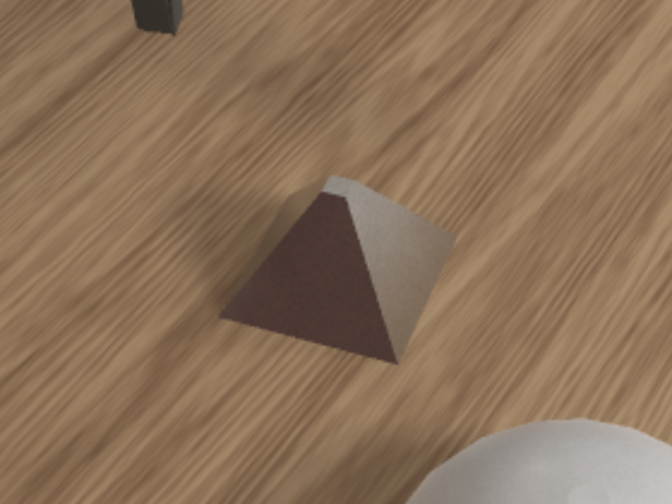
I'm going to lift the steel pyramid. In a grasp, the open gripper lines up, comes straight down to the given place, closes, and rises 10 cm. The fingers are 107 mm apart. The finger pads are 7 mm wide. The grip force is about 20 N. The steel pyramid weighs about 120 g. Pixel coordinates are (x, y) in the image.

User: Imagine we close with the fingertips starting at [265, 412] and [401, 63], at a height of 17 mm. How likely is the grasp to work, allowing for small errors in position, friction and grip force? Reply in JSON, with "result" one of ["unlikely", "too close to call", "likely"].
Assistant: {"result": "too close to call"}
